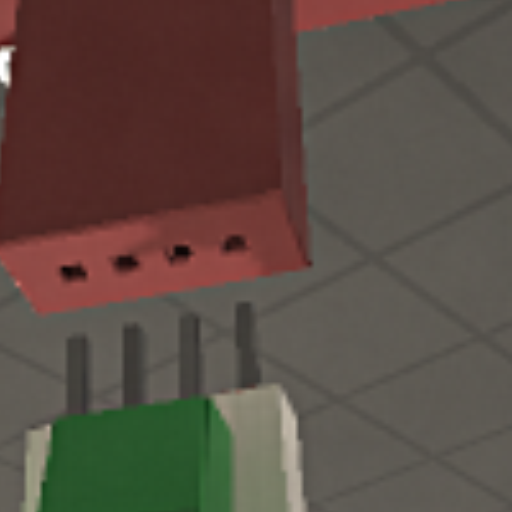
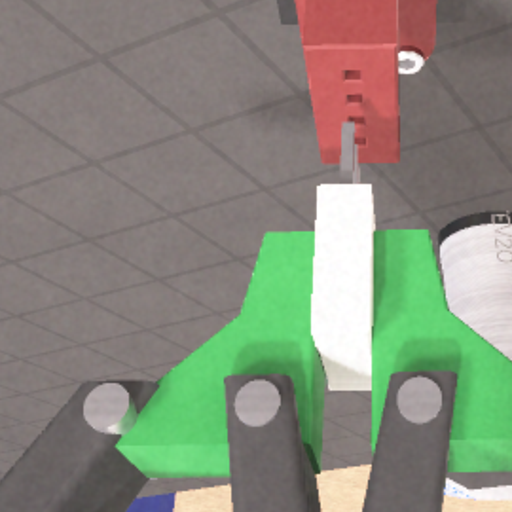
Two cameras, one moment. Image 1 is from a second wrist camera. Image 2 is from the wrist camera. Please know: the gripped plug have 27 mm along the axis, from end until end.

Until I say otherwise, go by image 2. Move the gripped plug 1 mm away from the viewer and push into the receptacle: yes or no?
No. That move goes the wrong way. Move the gripped plug 1 mm toward the viewer. Then guide it straight in.
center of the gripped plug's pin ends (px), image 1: (161, 323)
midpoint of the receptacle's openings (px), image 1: (153, 259)
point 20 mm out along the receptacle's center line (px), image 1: (148, 457)
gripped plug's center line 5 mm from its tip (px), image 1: (161, 372)
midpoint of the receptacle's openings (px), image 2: (355, 111)
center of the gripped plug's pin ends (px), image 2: (352, 157)
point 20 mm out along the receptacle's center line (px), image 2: (352, 244)
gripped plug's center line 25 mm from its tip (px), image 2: (347, 343)
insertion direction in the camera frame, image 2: [-0.01, -0.81, 0.58]
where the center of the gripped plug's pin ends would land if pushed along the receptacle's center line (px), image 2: (353, 114)
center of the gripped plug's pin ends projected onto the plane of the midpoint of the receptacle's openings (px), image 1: (162, 260)
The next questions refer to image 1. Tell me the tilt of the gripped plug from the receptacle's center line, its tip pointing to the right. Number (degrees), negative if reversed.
-2
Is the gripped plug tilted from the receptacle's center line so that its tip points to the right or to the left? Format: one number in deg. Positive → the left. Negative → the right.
2
